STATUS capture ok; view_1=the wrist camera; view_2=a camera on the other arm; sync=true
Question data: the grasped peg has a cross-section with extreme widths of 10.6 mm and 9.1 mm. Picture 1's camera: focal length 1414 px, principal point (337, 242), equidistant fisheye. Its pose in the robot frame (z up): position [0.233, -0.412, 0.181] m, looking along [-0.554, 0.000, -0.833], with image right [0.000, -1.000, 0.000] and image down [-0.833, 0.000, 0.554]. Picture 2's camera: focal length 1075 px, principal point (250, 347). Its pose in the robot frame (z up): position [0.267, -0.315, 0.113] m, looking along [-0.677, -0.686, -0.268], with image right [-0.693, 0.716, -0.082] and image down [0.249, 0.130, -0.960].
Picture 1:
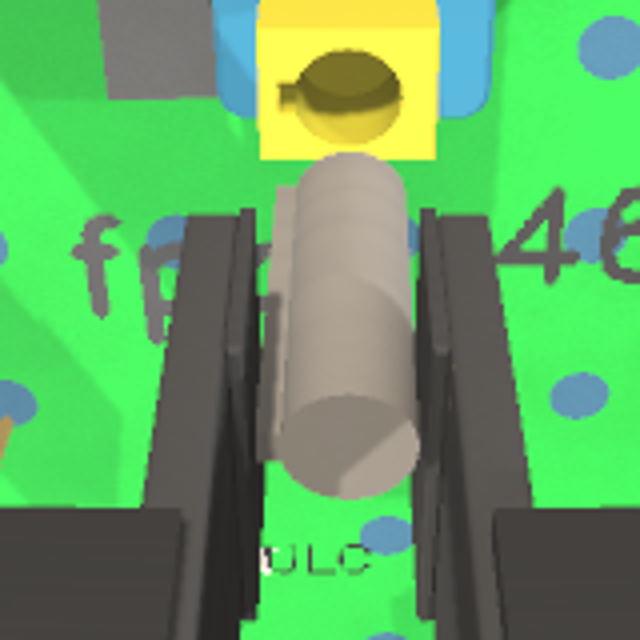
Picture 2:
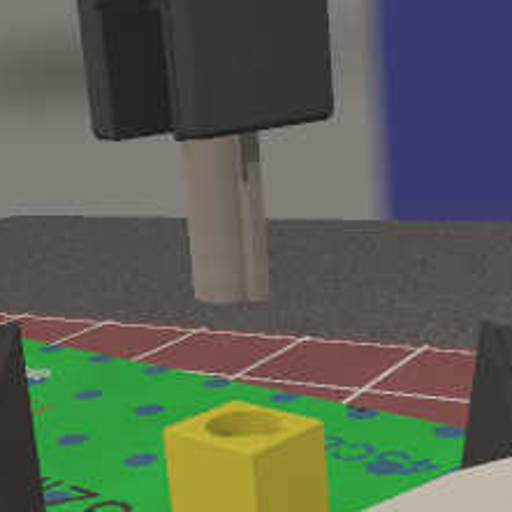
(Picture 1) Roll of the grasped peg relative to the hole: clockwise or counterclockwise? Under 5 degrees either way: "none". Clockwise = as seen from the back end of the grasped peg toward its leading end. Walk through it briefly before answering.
Across its leading end, its midline runs from (285, 199) to (415, 199)
Matched to the hole, that would run from (285, 199) to (415, 199)
So it's rolled about 0°
=> none
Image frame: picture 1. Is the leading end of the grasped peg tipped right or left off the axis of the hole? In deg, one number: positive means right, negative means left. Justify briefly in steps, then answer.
Leading end at (350, 199)
30 mm back along its center line: (348, 446)
If it were straight, that would be at (353, 446)
The difference has a component of 5.2 px left
At about 15.53 px/mm, that's 5.2 / 15.53 = 0.3 mm
Its back end leans asin(0.3 / 30) = 1° that way, so its leading end points right
=> 1
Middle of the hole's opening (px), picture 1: (348, 98)
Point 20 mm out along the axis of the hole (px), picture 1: (349, 214)
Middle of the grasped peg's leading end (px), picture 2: (230, 294)
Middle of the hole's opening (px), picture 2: (242, 423)
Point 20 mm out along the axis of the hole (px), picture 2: (229, 277)
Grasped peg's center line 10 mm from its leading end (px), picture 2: (223, 217)
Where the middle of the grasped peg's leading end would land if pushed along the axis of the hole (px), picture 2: (241, 423)
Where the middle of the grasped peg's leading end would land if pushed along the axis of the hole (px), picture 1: (349, 97)
